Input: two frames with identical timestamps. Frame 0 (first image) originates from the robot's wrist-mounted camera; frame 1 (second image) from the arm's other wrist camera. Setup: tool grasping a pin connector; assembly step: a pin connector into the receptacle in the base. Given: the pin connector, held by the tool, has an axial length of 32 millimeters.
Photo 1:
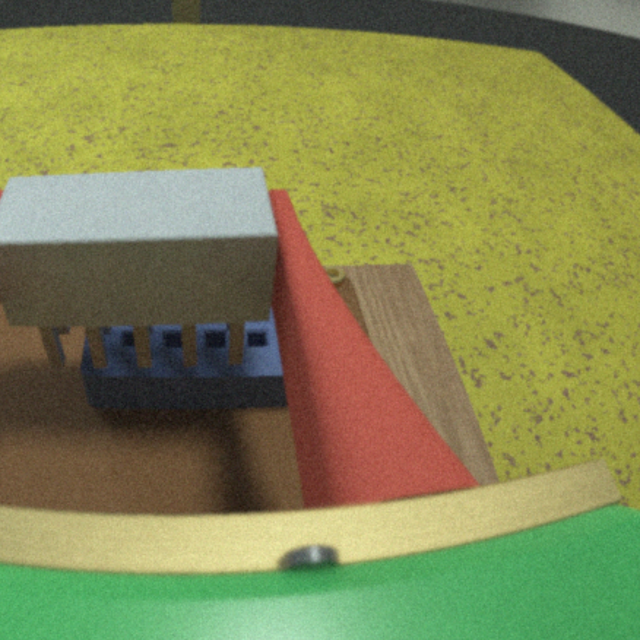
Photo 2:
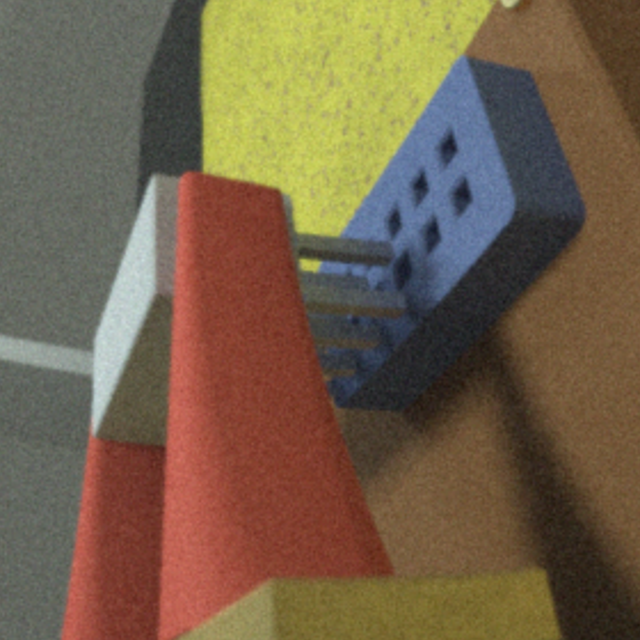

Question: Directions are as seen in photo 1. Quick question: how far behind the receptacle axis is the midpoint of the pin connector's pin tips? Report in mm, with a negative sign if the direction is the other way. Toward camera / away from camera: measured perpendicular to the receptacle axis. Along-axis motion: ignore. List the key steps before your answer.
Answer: Photo 1: leading end at [146, 345], receptacle at [215, 323]
Photo 2: leading end at [348, 341], receptacle at [397, 246]
Let g be the gap along the axis, d the offset away from photo 1's camera, and s the offset to the right in photo 1
s ≈ -13.1 mm
In photo 1 it looks -4.8 mm out along the axis: 0.68 g + 0.73 d + 0.06 s = -4.8
In photo 2 it looks 14.4 mm across the axis (down is positive): -0.77 d - 0.63 s = 14.4
Solving: g = 2.7 mm, d = -8.0 mm
=> -8.0

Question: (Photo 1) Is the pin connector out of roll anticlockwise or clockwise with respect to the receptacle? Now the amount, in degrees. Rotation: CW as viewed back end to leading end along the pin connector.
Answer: 1 degree anticlockwise

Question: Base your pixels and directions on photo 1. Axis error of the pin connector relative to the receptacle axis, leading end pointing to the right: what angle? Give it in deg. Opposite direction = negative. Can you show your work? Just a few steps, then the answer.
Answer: Leading end at [146, 345]
30 mm back along its center line: [130, 214]
If it were straight, that would be at [137, 212]
The difference has a component of 6.6 px to the left
At about 6.71 px/mm, that's 6.6 / 6.71 = 1.0 mm
Its back end leans asin(1.0 / 30) = 2° that way, so its leading end points to the right
=> +2

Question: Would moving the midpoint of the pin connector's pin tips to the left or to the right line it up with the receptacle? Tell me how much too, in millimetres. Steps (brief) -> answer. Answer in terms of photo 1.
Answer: Leading end at [146, 345], receptacle at [215, 323]
Gap along the axis ≈ 2.7 mm
Pushed straight in, it lands at [147, 354]
Its miss has a component of 68.6 px to the left
Scale that way ≈ 5.22 px/mm
Offset = 68.6 / 5.22 = 13.1 mm
=> 13.1 mm right

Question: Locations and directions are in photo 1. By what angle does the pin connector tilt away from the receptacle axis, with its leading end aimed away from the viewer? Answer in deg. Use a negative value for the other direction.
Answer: +1

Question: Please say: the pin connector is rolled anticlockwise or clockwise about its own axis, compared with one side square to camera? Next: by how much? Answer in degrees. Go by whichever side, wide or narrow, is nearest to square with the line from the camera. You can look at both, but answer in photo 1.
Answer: 8 degrees clockwise
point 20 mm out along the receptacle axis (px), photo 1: [219, 244]
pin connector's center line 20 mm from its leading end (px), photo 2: [209, 330]
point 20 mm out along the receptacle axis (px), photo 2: [259, 226]
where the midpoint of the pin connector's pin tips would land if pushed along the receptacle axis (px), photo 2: [365, 343]

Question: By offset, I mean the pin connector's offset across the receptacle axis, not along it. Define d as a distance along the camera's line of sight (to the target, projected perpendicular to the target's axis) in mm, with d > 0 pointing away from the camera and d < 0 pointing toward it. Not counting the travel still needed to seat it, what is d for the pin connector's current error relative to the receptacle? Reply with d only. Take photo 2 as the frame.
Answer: 6.1

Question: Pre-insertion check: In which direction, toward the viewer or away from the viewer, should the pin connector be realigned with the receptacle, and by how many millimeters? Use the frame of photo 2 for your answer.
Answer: Toward the viewer, 6.1 mm
